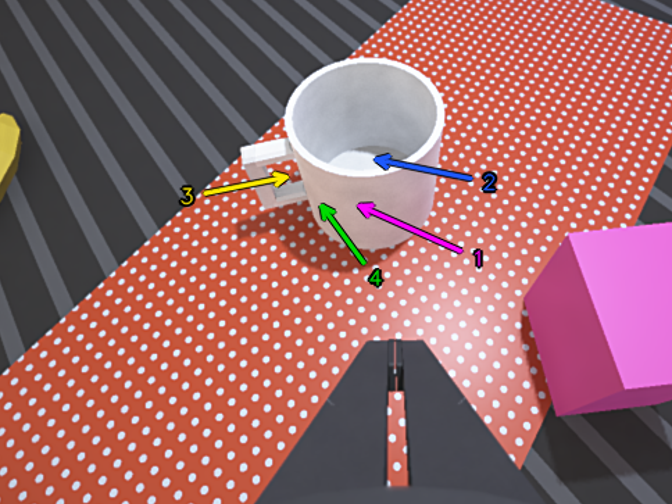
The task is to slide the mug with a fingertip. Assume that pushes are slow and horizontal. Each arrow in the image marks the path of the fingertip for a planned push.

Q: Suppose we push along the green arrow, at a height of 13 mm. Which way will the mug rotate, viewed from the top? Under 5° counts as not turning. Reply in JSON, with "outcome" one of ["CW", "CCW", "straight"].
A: {"outcome": "CW"}
